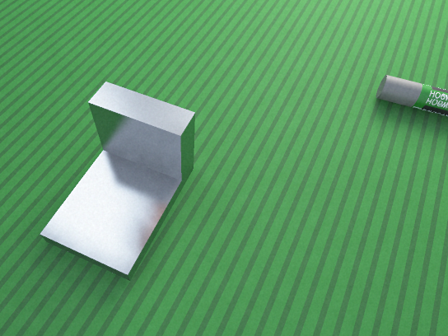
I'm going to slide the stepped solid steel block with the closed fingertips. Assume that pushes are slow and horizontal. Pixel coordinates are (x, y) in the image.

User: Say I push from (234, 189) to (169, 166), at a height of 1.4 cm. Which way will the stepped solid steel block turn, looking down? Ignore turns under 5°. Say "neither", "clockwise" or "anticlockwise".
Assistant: anticlockwise
